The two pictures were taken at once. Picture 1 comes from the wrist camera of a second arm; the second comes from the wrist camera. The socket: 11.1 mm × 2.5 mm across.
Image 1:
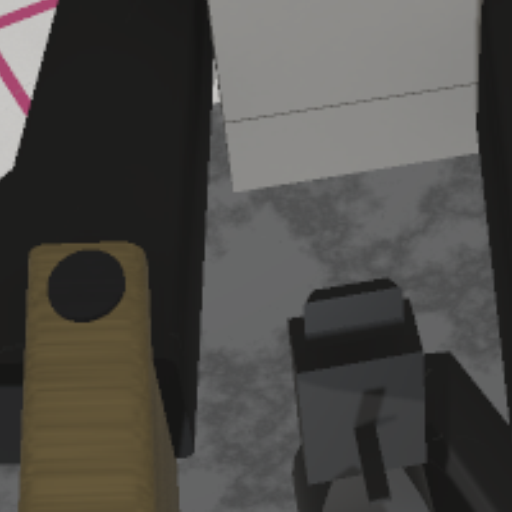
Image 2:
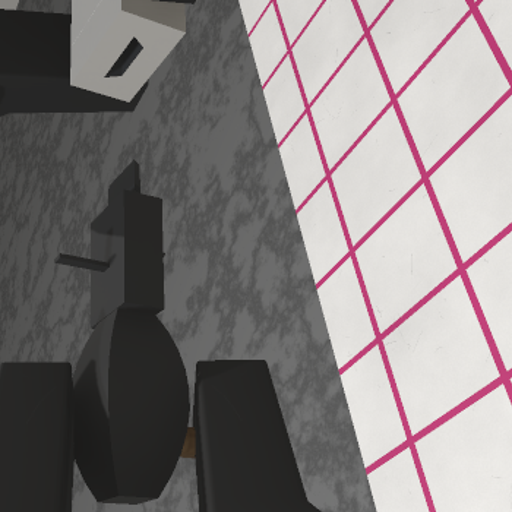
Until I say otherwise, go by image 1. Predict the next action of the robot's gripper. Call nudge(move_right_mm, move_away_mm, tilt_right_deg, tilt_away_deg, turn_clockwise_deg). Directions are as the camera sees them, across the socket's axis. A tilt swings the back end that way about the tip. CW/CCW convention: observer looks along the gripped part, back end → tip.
nudge(0.5, 0.0, 0, 0, 0)
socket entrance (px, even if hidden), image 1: (346, 124)
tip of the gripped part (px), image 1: (351, 289)
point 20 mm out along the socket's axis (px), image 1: (356, 287)
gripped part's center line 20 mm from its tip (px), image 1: (360, 425)
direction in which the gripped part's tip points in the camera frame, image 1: [-0.04, -0.81, -0.58]
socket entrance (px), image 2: (125, 59)
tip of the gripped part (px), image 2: (125, 173)
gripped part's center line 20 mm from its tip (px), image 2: (126, 297)
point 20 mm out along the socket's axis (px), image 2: (126, 171)
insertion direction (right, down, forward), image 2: [-0.01, -0.95, 0.31]
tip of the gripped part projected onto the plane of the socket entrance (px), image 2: (124, 61)
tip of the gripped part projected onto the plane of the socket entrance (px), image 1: (340, 125)
